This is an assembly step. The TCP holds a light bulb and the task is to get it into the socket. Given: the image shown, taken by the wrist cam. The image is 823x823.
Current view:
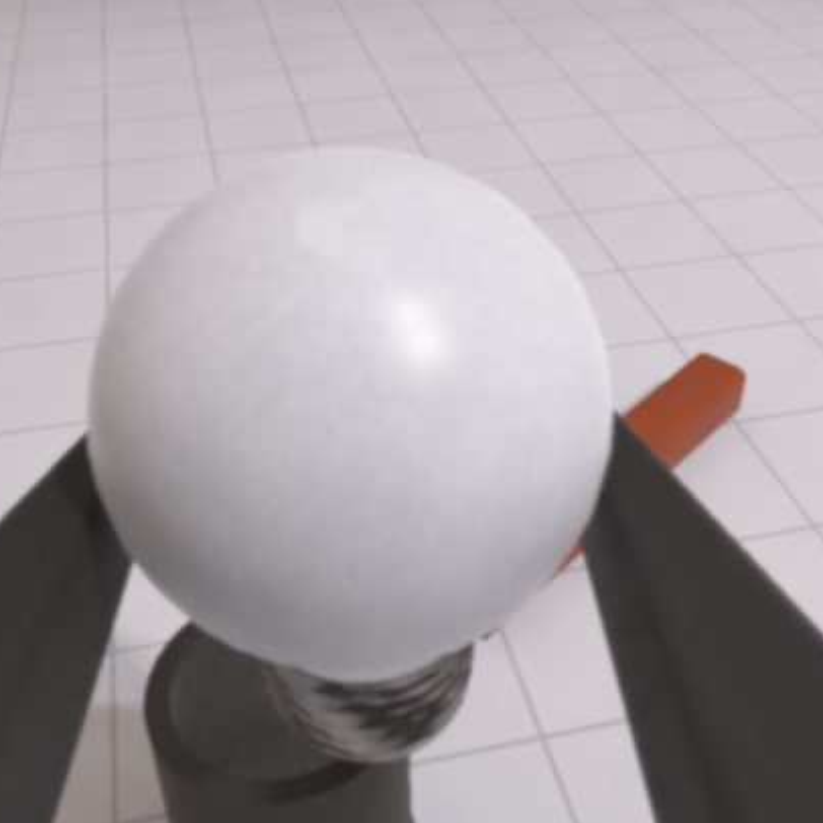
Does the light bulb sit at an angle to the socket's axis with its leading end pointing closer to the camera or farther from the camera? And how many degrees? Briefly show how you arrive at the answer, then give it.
If it were straight, the light bulb would be seen about 39° from end-on
It's seen about 23° from end-on
Its rear end leans 39 - 23 = 16° closer to the camera, so its leading end points farther from the camera
=> Farther, 16 degrees
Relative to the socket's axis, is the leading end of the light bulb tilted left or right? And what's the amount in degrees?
Right, 2 degrees
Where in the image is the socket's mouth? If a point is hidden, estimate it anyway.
(277, 684)
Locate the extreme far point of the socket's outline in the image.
(274, 604)
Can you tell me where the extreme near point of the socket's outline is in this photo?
(281, 778)
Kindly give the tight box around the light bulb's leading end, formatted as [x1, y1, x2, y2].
[275, 578, 464, 758]
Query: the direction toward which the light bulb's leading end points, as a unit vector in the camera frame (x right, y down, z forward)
[0.00, 0.62, 0.79]
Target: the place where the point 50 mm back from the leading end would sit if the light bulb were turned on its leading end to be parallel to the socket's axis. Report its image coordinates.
(355, 328)
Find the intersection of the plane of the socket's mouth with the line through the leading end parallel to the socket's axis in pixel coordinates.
(370, 681)
